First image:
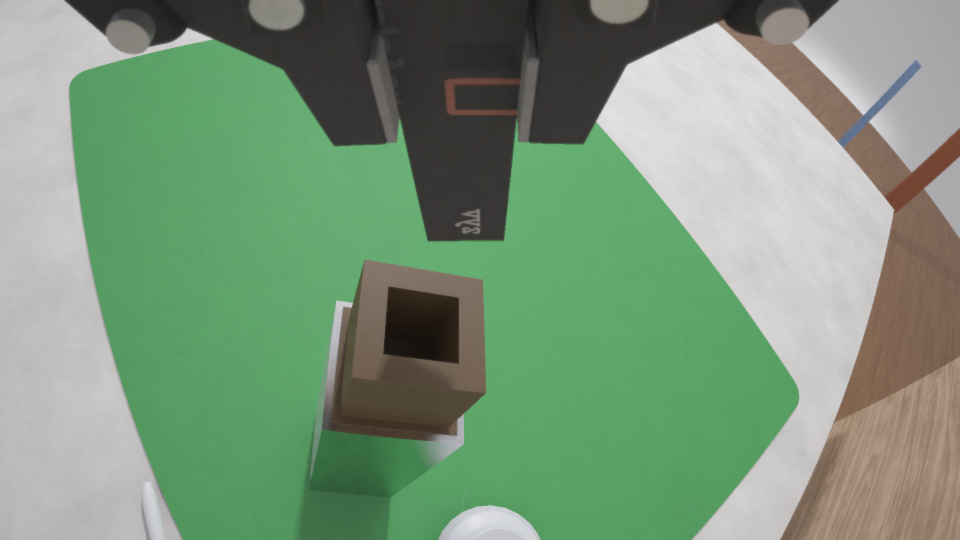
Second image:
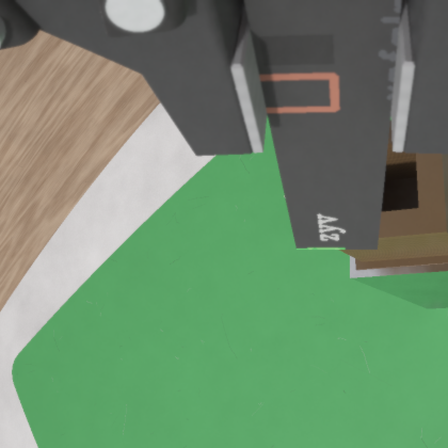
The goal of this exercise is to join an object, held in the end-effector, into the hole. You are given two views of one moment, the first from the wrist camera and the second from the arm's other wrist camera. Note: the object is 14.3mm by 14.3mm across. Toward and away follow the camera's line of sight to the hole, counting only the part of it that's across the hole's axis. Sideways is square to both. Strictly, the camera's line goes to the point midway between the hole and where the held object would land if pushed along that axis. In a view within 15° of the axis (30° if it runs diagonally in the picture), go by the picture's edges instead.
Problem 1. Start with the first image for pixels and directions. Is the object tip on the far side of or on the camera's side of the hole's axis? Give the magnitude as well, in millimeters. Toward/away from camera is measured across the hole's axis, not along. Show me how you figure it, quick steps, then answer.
The first image: leading end at (466, 208), hole at (422, 324)
The second image: leading end at (337, 214), hole at (382, 177)
Let g be the gap along the axis, d the offset away from the first image's camera, and s the offset to the right in the first image
s ≈ -3.1 mm
In the first image it looks 23.5 mm out along the axis: 0.5 g + 0.87 d + 0.02 s = 23.5
In the second image it looks 0.6 mm out along the axis: 0.41 g - 0.46 d + 0.79 s = 0.6
Solving: g = 23.0 mm, d = 13.9 mm
Final answer: 13.9 mm to the far side

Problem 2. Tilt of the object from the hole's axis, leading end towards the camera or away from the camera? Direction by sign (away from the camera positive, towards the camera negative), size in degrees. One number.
20

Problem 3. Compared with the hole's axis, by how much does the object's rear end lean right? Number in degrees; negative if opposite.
-13

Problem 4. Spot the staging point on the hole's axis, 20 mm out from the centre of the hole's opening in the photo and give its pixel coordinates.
(449, 276)

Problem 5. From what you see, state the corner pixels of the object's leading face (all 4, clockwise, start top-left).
(432, 178), (500, 178), (501, 240), (430, 240)

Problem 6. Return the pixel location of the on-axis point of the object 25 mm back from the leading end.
(462, 133)

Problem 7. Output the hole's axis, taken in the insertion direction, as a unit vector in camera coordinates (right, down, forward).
[-0.33, 0.52, 0.78]

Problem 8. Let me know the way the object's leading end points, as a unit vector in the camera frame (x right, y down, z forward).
[0.00, 0.35, 0.94]

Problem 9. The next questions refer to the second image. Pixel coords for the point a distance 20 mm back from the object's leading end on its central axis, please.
(334, 152)

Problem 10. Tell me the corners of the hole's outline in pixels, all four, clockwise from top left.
(347, 149), (414, 140), (418, 208), (349, 215)

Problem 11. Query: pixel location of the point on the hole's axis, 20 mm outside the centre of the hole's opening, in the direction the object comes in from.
(352, 146)

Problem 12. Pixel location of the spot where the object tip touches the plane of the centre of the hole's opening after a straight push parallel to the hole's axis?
(374, 239)

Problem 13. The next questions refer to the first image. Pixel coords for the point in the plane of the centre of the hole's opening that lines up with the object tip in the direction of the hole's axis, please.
(435, 270)
